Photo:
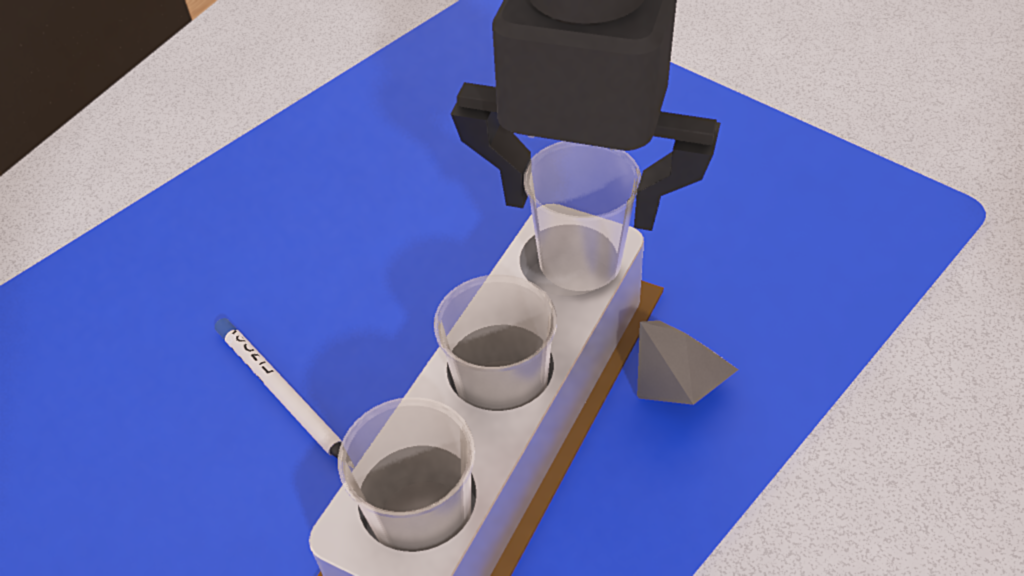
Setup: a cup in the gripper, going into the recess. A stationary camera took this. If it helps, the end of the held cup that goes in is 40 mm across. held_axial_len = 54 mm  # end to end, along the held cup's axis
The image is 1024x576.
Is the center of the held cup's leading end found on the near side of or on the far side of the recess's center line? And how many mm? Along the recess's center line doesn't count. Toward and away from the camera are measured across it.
near side, 4.1 mm

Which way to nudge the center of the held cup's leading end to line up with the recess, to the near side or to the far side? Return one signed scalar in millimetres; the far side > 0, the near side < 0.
4.1

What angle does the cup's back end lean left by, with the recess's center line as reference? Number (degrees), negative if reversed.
-1.0

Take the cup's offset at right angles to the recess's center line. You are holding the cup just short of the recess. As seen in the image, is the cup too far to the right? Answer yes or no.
Yes

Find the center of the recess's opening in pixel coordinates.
[568, 258]

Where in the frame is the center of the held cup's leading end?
[580, 260]

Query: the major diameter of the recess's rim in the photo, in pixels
98 px

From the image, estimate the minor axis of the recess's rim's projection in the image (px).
71 px

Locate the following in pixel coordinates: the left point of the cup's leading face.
[539, 260]

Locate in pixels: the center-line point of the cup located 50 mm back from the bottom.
[582, 184]

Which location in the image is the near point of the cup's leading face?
[580, 291]

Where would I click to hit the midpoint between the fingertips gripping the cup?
[581, 206]

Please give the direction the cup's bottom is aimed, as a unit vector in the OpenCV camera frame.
[0.04, 0.66, 0.75]

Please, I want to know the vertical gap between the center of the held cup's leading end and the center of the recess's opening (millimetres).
3.3 mm

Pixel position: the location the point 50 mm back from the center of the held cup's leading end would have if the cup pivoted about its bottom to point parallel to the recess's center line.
[580, 183]

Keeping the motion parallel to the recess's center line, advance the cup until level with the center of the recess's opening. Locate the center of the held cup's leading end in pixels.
[580, 264]
